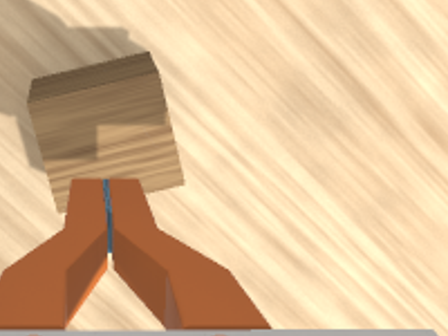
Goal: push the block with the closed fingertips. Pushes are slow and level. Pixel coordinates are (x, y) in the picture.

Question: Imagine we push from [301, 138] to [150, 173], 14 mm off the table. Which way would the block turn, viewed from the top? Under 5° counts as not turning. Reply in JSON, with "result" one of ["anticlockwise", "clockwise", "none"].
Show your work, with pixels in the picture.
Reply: In the picture, it goes mostly left.
The center of mass is at [105, 129].
The push's line passes below the center of mass.
Pushing left, below the center of mass, turns it clockwise.
Answer: {"result": "clockwise"}
